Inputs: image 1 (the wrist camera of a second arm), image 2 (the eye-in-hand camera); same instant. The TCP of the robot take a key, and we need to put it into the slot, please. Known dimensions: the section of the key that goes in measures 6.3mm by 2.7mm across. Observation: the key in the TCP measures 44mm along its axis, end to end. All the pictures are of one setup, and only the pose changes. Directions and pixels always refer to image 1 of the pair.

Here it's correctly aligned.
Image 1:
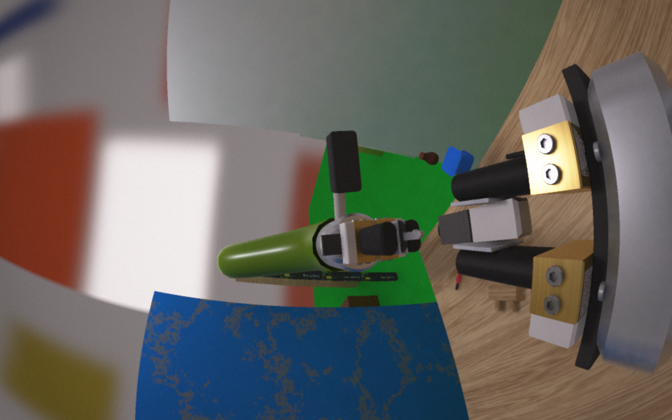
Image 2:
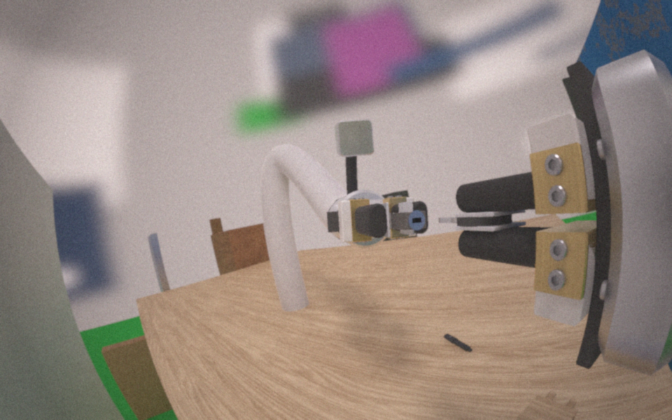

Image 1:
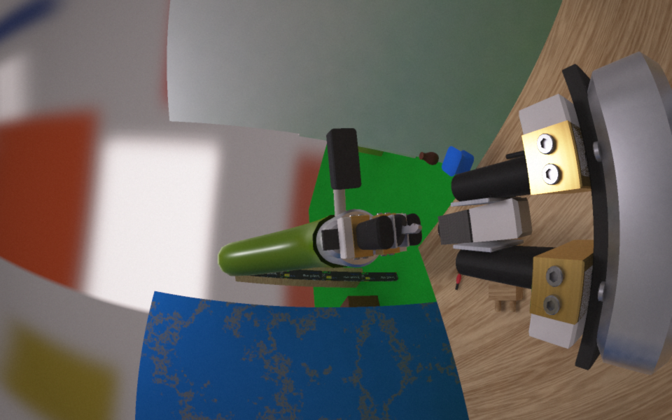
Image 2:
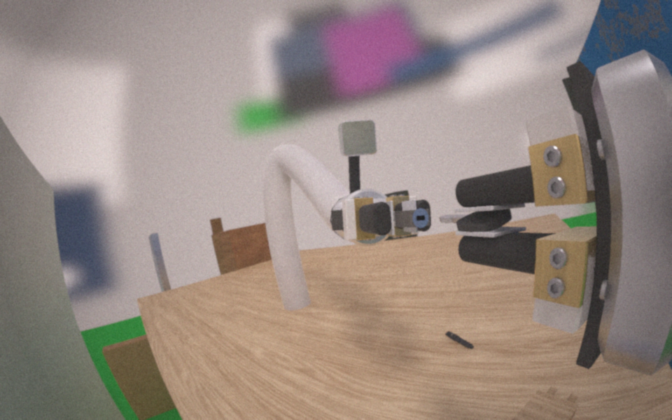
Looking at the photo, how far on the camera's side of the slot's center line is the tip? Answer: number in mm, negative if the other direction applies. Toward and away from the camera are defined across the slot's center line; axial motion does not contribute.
-1
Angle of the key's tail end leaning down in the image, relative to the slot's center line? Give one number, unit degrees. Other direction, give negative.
-2
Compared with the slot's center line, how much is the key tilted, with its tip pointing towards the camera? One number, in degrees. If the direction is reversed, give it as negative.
1
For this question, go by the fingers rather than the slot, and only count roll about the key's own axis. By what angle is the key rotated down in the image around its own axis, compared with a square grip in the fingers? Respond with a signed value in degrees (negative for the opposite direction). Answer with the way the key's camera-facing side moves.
-16
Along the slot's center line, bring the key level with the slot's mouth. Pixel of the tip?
[446, 222]

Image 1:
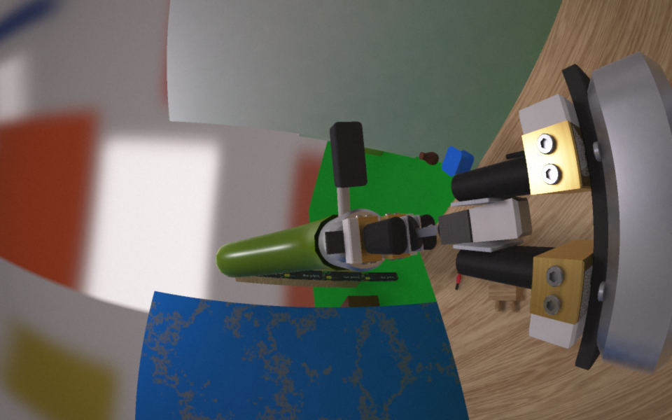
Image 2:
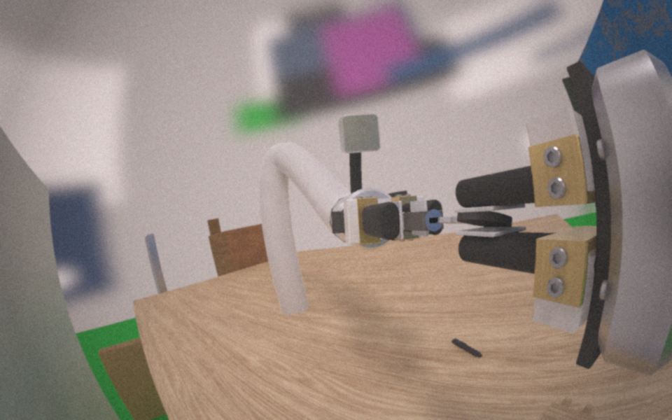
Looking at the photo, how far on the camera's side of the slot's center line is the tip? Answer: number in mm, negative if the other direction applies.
0
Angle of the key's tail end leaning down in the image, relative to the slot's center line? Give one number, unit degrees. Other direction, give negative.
0
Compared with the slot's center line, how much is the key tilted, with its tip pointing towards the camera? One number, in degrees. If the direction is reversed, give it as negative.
0
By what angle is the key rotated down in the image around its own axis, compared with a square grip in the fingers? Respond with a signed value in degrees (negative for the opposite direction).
13
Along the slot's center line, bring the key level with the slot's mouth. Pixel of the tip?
[446, 227]
